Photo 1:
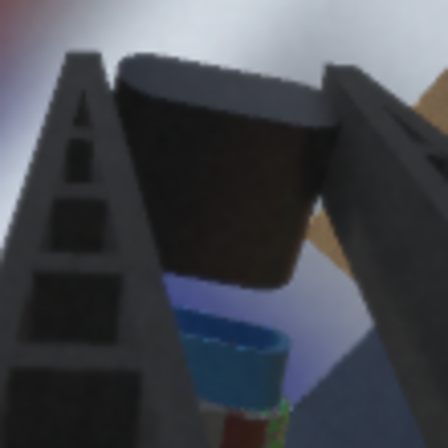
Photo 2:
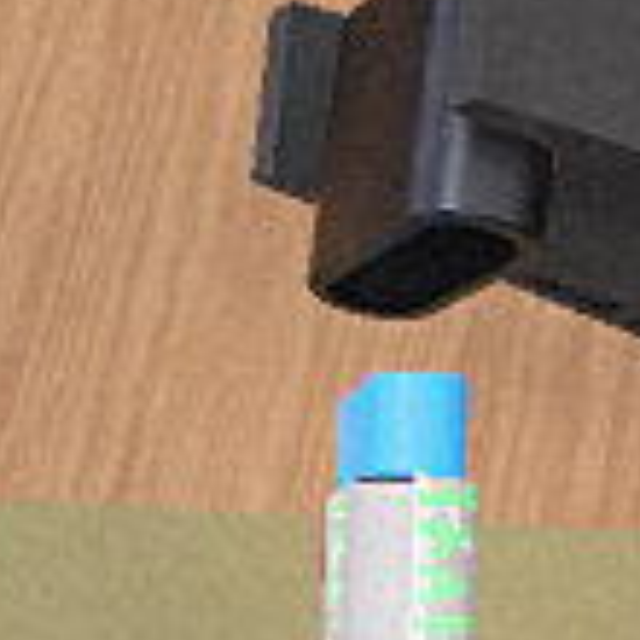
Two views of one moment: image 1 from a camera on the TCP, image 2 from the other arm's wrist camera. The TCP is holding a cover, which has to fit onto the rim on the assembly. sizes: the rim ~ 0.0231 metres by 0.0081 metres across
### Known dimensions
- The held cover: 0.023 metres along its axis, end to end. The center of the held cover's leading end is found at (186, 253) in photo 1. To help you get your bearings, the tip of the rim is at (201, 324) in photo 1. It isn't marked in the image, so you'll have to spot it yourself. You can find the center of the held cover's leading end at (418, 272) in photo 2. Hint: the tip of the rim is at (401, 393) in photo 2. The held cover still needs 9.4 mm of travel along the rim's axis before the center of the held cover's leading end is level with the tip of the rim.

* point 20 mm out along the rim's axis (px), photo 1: (223, 177)
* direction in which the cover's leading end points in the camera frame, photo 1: [-0.21, 0.85, 0.49]
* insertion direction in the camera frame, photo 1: [-0.11, 0.93, 0.35]
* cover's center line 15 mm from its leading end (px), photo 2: (443, 95)
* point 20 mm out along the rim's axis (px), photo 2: (410, 149)
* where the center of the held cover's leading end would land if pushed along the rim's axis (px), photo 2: (414, 387)
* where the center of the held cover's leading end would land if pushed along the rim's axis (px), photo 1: (176, 320)

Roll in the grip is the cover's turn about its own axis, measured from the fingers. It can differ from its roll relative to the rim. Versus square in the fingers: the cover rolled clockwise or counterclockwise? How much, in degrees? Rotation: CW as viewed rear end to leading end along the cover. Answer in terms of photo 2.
5° clockwise

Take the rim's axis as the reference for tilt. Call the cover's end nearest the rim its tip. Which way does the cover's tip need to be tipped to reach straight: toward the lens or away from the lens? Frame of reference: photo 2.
Away from the lens, by 9°.

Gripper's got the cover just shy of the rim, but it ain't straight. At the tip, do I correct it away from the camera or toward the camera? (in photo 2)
Away

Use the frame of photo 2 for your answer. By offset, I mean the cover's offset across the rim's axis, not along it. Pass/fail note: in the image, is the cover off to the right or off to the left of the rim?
Off to the right

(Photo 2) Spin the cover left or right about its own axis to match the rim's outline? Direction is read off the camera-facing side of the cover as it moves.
left

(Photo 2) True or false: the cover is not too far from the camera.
True

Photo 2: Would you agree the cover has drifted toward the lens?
Yes

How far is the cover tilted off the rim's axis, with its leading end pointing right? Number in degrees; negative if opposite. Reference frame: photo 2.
-6

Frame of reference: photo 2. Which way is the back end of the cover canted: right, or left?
It's canted right.
